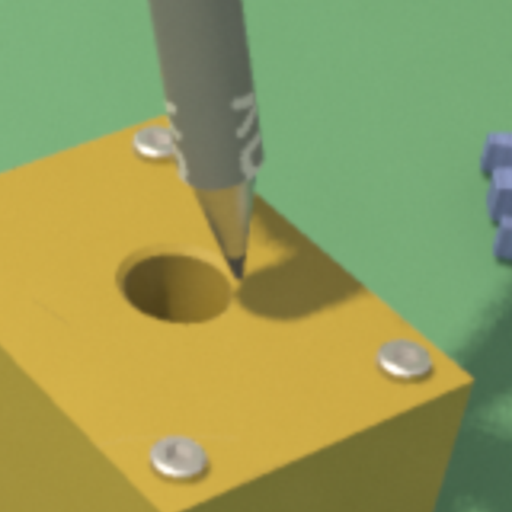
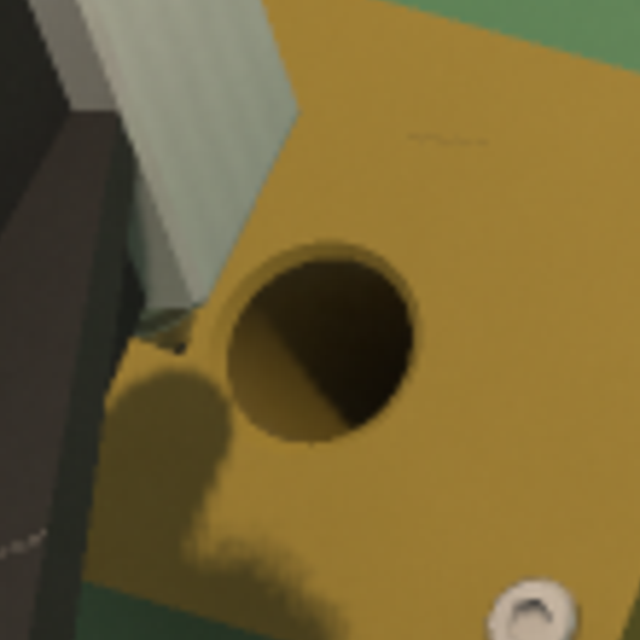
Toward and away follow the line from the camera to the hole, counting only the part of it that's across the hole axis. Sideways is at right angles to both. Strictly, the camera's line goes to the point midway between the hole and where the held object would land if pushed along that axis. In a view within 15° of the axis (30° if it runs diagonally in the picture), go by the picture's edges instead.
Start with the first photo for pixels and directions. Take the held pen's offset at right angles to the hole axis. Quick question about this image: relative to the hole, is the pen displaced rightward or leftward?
It's displaced rightward.

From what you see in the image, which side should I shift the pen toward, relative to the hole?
The left

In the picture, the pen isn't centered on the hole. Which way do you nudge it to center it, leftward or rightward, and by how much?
Leftward, 6.5 mm

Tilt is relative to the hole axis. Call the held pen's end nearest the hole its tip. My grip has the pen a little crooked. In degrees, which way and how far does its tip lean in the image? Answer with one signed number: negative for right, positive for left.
-15°

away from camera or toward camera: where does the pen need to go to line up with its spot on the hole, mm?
away from camera, 3.0 mm
